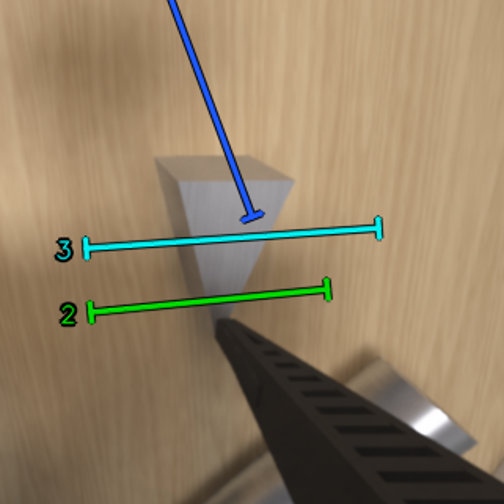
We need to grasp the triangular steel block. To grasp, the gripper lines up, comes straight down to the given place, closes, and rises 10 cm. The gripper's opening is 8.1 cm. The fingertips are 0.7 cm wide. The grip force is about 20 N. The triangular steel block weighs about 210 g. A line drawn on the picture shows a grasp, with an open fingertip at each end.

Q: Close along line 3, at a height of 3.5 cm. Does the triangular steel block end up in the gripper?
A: No
